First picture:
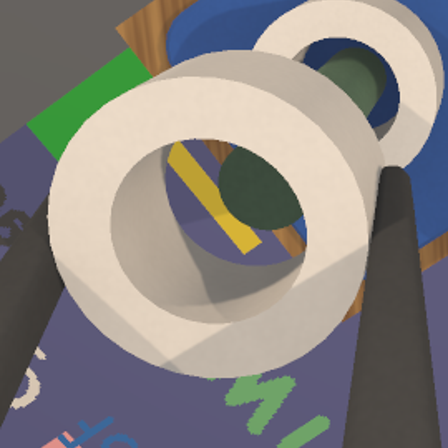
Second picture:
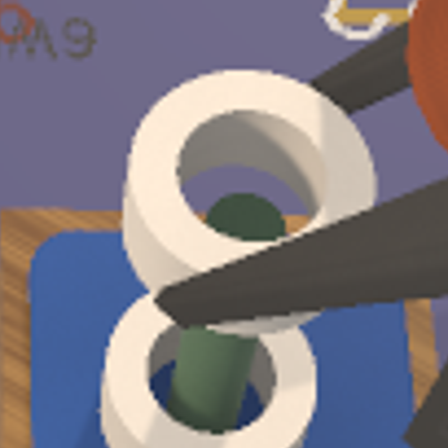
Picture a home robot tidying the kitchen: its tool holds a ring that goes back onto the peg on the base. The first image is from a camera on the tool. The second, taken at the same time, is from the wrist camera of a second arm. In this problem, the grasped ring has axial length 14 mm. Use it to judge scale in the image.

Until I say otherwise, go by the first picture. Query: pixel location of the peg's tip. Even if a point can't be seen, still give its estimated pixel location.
(265, 185)

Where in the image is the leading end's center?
(250, 186)

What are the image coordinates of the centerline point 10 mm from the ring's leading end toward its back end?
(221, 218)

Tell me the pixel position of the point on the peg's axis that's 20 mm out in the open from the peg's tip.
(206, 256)

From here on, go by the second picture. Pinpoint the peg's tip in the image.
(245, 228)

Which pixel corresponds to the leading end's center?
(239, 228)

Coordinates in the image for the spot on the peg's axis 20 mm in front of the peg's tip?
(264, 150)

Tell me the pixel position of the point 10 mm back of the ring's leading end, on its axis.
(248, 190)

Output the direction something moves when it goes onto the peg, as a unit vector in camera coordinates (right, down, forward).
[0.07, 0.56, 0.82]

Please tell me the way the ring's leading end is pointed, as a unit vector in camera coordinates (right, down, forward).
[0.07, 0.56, 0.82]

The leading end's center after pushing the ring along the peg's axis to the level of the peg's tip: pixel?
(238, 233)

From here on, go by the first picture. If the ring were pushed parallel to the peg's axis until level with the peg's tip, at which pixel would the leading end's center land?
(254, 182)

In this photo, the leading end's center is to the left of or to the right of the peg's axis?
Left

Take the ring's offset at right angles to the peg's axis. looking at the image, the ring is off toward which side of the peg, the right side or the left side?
the left side
